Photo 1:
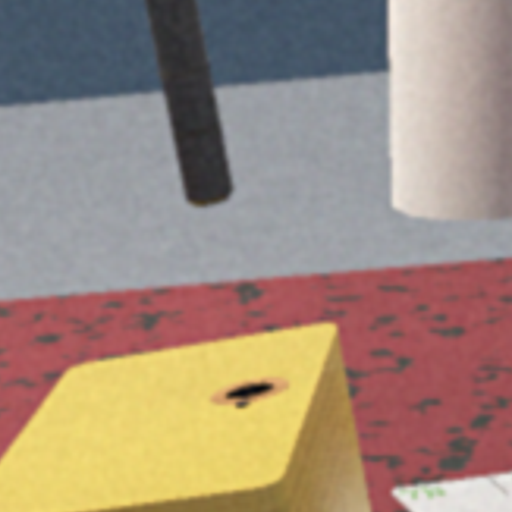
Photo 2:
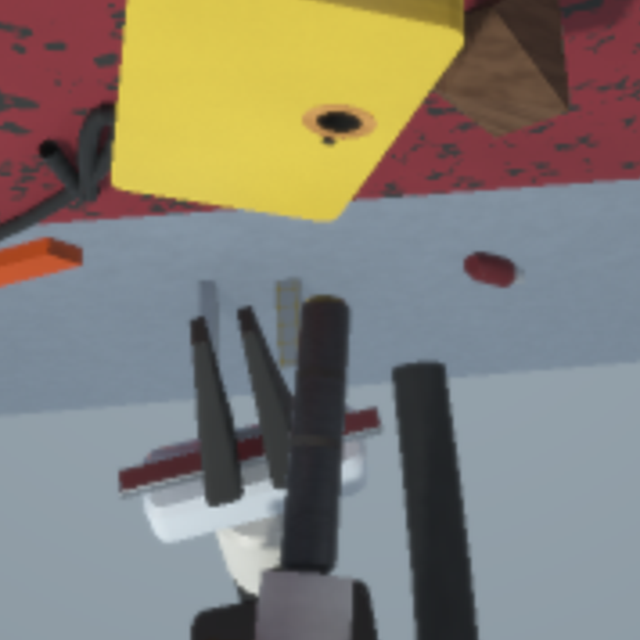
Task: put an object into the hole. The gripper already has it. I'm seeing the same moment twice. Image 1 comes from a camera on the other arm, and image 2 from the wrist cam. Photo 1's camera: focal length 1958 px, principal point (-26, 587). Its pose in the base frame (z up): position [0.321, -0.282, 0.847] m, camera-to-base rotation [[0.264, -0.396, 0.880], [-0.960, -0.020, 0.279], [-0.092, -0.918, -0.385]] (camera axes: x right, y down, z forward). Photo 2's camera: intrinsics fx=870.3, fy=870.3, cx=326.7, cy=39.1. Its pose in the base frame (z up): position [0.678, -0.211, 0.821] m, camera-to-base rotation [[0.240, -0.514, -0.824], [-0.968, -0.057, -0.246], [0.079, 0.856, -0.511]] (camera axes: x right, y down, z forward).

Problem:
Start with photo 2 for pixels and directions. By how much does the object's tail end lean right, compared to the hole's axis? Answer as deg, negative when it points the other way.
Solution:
0
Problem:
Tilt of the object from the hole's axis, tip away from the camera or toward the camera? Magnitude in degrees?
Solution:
0°
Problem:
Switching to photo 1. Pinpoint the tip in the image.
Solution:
(211, 202)
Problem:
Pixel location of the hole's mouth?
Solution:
(249, 391)
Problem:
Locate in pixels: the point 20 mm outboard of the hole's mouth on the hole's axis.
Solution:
(220, 245)
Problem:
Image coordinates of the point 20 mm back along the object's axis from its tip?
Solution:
(179, 45)
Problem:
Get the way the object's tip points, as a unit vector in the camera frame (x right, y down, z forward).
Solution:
[0.24, 0.91, 0.34]
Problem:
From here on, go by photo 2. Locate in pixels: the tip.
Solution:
(326, 300)
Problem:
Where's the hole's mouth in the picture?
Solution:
(339, 122)
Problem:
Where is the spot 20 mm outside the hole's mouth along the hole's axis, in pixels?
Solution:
(329, 257)
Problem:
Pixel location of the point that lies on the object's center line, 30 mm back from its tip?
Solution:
(307, 574)
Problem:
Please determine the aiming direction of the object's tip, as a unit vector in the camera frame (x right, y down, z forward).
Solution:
[0.07, -0.84, 0.54]
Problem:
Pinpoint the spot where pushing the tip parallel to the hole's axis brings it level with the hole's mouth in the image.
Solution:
(339, 122)
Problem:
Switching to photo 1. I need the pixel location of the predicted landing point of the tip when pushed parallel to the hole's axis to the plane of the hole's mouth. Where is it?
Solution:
(249, 391)
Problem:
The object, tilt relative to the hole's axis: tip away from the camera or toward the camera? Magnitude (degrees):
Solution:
0°
